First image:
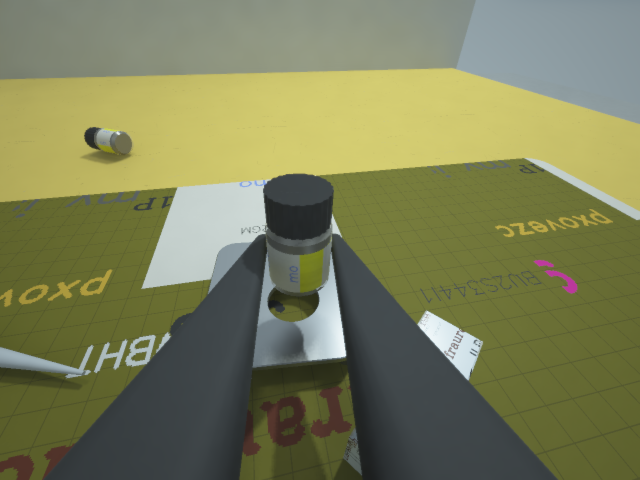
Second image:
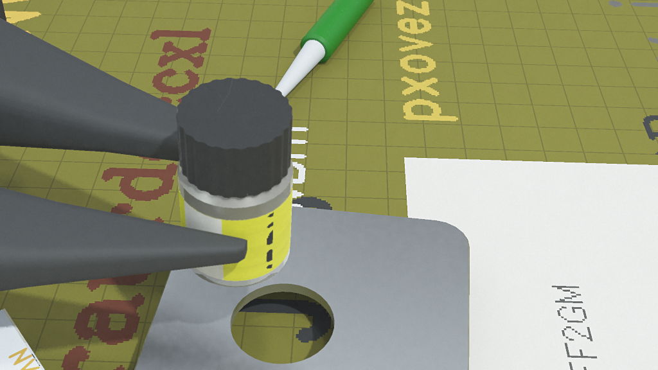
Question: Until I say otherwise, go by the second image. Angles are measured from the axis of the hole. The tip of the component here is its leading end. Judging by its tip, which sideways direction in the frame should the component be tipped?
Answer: Right
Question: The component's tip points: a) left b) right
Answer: a
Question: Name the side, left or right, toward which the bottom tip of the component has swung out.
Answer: left
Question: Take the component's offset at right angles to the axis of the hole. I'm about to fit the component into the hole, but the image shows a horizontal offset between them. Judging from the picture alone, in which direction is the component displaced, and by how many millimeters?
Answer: Left, 9.5 mm.
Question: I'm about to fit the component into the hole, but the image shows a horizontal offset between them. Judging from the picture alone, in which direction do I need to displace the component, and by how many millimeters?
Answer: Right, 9.5 mm.
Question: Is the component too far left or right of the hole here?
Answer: left
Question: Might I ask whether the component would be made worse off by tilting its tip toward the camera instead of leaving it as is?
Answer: No
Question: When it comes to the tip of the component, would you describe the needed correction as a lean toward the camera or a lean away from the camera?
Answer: Toward
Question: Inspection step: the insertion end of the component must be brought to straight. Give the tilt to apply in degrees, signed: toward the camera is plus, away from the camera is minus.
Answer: 2.1°
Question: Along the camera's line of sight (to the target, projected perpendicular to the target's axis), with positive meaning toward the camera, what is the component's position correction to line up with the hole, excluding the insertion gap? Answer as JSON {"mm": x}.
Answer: {"mm": -1.1}
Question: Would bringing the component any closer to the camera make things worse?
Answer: Yes
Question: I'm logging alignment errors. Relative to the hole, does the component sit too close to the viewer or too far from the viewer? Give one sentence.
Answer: It sits too close to the viewer.
